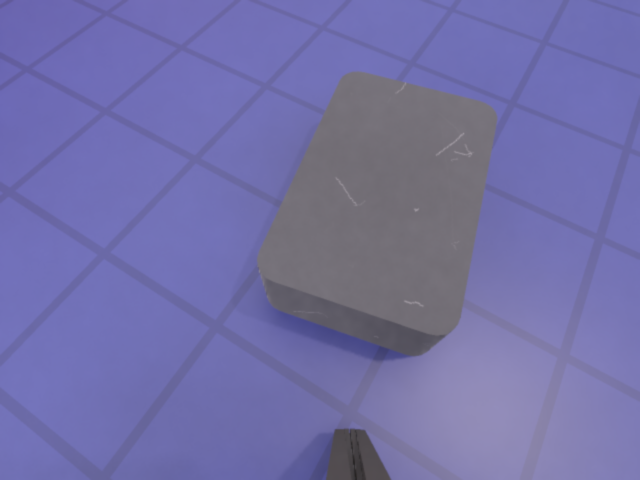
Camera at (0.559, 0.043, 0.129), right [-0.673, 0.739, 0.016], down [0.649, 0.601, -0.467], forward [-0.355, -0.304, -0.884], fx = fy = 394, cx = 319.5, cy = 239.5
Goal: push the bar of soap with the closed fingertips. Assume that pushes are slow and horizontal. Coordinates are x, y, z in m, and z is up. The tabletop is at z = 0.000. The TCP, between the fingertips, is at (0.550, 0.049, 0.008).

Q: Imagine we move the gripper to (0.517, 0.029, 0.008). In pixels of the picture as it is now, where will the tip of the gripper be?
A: (368, 304)

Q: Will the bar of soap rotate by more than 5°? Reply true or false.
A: false
